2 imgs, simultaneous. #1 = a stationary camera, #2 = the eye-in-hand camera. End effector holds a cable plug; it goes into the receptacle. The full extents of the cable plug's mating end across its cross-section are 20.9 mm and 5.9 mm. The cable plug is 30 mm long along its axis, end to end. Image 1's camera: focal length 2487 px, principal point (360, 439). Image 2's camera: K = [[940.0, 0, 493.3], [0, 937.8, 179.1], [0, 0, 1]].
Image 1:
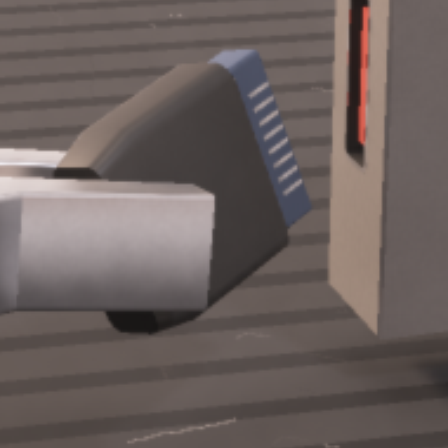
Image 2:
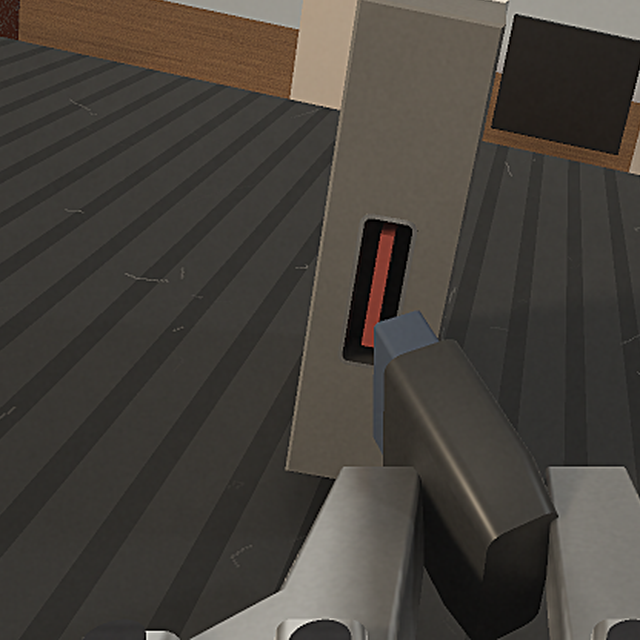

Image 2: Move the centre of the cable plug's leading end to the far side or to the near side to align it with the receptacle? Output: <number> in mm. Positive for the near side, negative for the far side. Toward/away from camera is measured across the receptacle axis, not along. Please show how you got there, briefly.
Image 2: leading end at (395, 375), receptacle at (376, 294)
Image 1: leading end at (268, 130), receptacle at (357, 77)
Let g be the gap along the axis, d the offset away from image 2's camera, and s the offset to the right in image 2
s ≈ 4.7 mm
In image 2 it looks 8.9 mm out along the axis: 0.45 g + 0.89 d - 0.04 s = 8.9
In image 1 it looks 11.0 mm out along the axis: 0.94 g + 0.13 d - 0.32 s = 11.0
Solving: g = 12.8 mm, d = 3.7 mm
So: 3.7

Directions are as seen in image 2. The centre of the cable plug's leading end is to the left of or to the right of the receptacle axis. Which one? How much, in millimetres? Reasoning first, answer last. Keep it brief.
Leading end at (395, 375), receptacle at (376, 294)
Gap along the axis ≈ 12.8 mm
Pushed straight in, it lands at (405, 326)
Its miss has a component of 35.5 px right
Scale that way ≈ 7.5 px/mm
Offset = 35.5 / 7.5 = 4.7 mm
So: Right, 4.7 mm

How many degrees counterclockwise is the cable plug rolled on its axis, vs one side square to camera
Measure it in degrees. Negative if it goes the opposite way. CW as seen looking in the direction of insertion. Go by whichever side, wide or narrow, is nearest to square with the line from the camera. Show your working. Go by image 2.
Across its leading end, its midline runs from (372, 383) to (417, 368)
Square to the camera, that would run from (373, 388) to (416, 363)
So it's rolled about 20° clockwise
So: -20

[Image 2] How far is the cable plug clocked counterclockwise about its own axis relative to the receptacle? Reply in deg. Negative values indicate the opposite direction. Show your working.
Across its leading end, its midline runs from (372, 383) to (417, 368)
Matched to the receptacle, that would run from (373, 380) to (416, 371)
So it's rolled about 11° counterclockwise
So: 11

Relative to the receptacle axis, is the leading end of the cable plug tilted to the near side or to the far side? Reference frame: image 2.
Near side

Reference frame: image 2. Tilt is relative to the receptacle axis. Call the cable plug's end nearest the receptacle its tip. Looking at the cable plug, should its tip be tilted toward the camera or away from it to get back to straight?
away

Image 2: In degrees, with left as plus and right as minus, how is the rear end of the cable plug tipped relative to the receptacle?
-33°

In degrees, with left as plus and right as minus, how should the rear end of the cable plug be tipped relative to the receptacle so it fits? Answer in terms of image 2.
+33°
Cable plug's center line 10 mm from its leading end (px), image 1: (215, 169)
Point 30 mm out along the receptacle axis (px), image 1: (115, 100)
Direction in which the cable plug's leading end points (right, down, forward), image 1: [0.58, -0.53, 0.62]
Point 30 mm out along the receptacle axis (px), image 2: (339, 423)
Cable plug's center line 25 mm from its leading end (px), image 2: (492, 544)
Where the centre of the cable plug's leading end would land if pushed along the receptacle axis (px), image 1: (370, 120)

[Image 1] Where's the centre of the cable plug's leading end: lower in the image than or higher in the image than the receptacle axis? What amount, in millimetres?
Lower, 5.2 mm

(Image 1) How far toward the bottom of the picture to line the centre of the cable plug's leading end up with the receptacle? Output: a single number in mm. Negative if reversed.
-5.2
